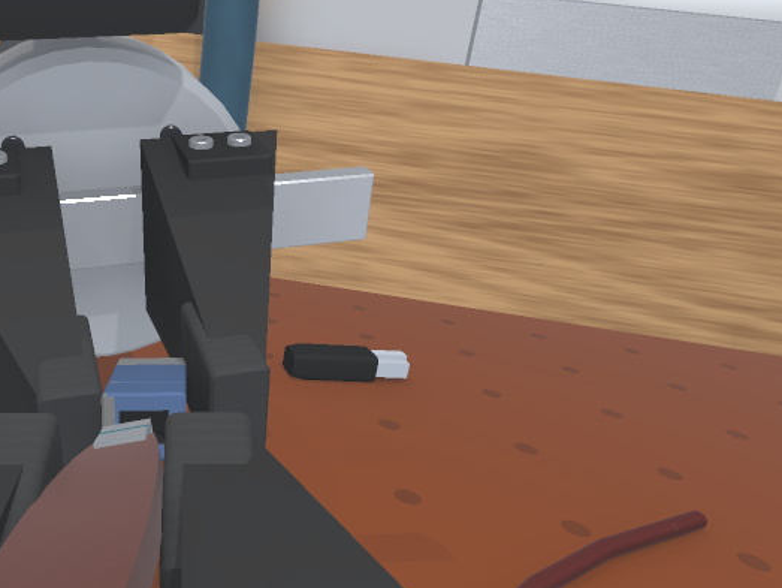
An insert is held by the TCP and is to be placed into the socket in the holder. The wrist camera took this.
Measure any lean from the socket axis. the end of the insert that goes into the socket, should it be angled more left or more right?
left
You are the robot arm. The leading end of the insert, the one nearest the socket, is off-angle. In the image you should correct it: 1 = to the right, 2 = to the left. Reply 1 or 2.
2
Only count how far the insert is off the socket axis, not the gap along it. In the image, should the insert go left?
No
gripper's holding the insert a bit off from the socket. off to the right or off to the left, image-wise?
to the left
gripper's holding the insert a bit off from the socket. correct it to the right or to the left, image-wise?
to the right
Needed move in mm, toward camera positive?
-0.6 mm
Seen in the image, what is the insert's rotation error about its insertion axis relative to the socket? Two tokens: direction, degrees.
anticlockwise 10.3
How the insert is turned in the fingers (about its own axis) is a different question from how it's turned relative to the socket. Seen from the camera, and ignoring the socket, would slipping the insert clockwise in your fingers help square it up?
Yes
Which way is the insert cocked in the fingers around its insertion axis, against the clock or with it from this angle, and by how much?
Against the clock, 10.3°
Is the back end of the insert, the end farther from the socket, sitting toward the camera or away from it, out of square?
Toward the camera
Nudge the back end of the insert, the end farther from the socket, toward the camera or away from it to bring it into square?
Away from it
